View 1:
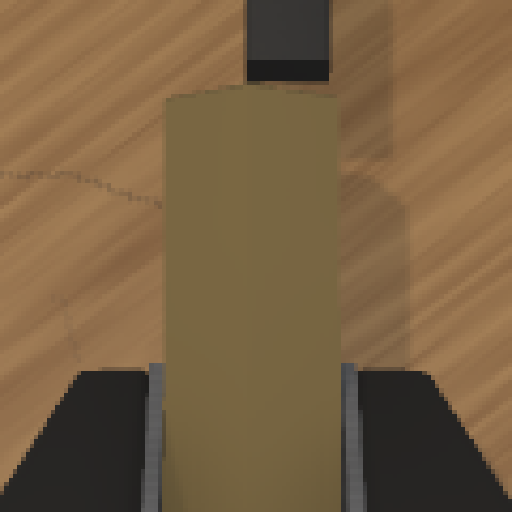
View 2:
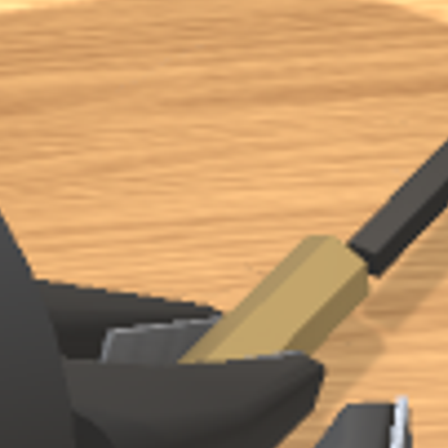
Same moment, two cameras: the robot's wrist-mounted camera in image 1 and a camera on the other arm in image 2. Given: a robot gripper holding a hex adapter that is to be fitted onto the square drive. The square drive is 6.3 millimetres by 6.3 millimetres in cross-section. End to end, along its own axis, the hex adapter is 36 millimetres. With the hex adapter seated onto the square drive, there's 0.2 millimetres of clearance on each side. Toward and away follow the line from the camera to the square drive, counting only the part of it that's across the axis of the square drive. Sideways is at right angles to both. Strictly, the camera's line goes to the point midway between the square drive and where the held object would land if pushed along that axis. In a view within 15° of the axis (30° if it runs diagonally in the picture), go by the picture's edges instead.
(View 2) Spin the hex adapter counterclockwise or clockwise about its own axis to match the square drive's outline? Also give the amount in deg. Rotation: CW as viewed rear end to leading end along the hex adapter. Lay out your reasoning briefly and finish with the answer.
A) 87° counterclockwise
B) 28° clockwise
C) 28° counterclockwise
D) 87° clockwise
Across its leading end, its midline runs from x=309, y=237 to x=369, y=289
Matched to the square drive, that would run from x=308, y=248 to x=371, y=278
So it's rolled about 28° clockwise
Answer: C
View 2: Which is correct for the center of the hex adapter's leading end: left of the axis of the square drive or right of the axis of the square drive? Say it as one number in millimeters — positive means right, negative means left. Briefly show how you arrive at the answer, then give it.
Leading end at x=339, y=263, square drive at x=362, y=260
Gap along the axis ≈ 3.1 mm
Pushed straight on, it lands at x=350, y=252
Its miss has a component of 14.1 px left
Scale that way ≈ 5.82 px/mm
Offset = 14.1 / 5.82 = 2.4 mm
Answer: -2.4
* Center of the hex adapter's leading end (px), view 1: x=253, y=109
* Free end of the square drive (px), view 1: x=287, y=71
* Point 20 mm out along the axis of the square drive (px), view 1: x=288, y=333
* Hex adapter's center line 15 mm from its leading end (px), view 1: x=253, y=307
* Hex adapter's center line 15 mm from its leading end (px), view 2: x=285, y=318
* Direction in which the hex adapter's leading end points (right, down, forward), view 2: [0.54, -0.67, 0.51]
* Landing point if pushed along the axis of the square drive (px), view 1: x=253, y=69
